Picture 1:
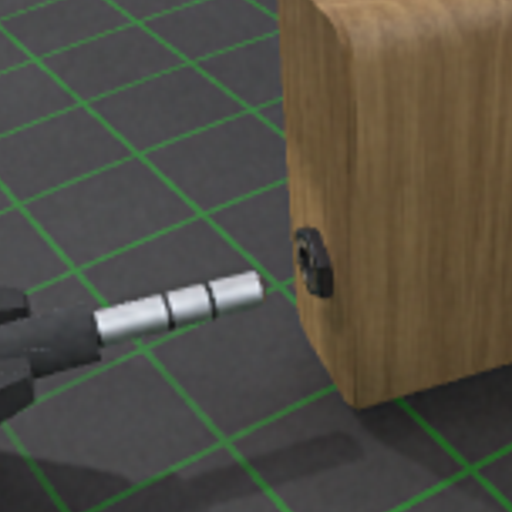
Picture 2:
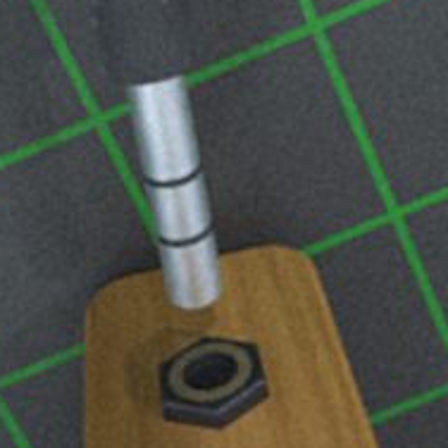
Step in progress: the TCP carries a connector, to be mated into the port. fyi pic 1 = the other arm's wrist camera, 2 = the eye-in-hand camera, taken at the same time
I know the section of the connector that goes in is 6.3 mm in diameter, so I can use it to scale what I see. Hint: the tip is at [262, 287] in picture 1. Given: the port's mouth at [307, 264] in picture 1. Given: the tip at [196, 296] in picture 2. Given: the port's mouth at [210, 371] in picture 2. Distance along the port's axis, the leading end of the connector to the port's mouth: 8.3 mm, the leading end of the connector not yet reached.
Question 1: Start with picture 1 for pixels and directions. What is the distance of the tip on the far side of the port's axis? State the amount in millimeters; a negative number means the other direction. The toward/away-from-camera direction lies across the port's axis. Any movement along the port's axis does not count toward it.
1.9
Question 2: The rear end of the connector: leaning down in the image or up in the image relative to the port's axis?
Up
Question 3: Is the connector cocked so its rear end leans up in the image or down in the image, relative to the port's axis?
Up
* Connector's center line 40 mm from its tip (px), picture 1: [35, 347]
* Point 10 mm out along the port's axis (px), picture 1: [252, 279]
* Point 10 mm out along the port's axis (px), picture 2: [193, 298]
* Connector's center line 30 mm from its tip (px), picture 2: [151, 62]
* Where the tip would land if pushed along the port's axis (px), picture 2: [210, 356]
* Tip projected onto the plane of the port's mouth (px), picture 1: [307, 275]
